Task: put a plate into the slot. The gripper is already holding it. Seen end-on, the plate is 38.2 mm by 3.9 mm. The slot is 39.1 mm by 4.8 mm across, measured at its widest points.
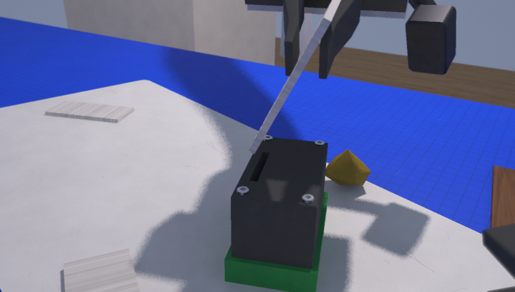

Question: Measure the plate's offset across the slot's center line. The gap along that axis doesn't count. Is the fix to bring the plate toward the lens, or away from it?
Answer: Toward the lens, 5.8 mm.

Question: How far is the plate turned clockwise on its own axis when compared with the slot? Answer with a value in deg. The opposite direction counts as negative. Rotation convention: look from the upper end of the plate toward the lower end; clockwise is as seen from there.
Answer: 2

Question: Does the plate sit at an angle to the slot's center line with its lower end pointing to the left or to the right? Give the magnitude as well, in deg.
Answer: left, 22°

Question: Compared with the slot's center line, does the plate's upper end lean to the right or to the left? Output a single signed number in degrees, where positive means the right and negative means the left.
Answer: 22

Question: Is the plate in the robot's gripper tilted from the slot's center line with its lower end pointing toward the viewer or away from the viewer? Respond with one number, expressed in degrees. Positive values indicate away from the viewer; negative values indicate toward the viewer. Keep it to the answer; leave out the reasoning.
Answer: 18
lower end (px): (260, 134)
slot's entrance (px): (260, 165)
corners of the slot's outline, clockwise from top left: (262, 151), (270, 152), (257, 181), (249, 180)
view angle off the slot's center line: 63°
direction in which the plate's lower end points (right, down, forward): [-0.39, 0.67, 0.63]
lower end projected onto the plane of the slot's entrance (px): (260, 161)
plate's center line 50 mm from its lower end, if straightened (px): (262, 51)
